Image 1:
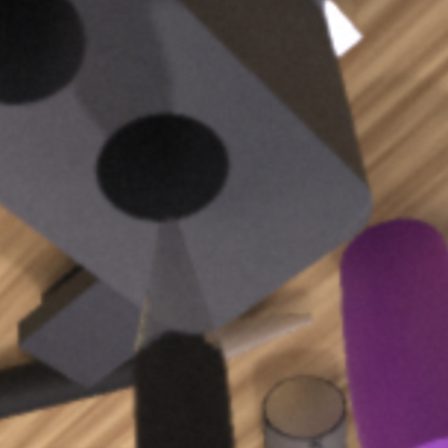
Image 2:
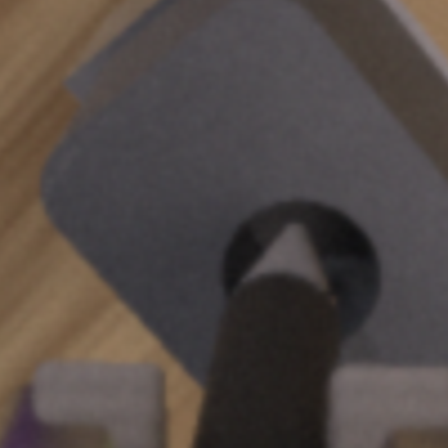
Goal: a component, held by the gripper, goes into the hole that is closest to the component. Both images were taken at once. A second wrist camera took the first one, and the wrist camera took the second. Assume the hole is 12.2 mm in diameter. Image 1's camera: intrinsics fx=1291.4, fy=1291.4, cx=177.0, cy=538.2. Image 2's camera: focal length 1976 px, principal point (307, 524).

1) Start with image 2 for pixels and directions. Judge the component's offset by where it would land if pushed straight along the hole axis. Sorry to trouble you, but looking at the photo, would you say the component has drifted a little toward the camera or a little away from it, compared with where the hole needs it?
toward

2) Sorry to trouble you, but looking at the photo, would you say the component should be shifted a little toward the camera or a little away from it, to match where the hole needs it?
away

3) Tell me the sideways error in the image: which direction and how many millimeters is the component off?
Left, 1.1 mm
